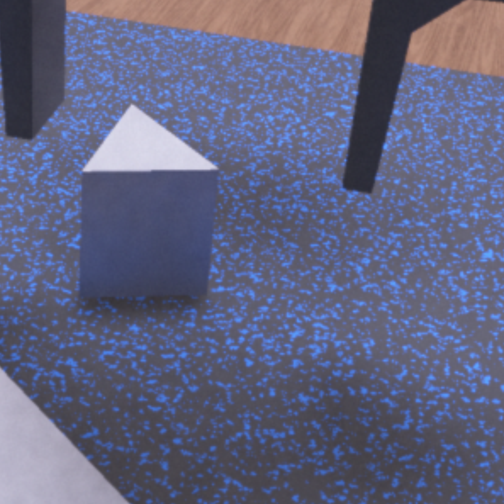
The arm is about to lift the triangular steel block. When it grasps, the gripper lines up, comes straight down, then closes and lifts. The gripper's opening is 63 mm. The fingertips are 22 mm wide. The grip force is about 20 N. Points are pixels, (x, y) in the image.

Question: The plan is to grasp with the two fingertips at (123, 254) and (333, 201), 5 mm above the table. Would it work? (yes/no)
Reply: no
